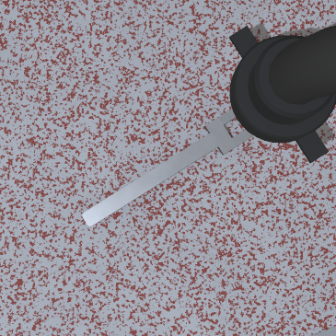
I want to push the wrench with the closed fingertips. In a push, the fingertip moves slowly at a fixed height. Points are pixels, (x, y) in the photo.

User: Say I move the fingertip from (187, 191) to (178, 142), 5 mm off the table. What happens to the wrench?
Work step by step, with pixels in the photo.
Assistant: In the photo, it goes mostly up.
The center of mass is at (172, 166).
The push's line passes right of the center of mass.
Pushing up, right of the center of mass, turns it counterclockwise.
Answer: It slides, and turns counterclockwise by about 10° (seen from above).
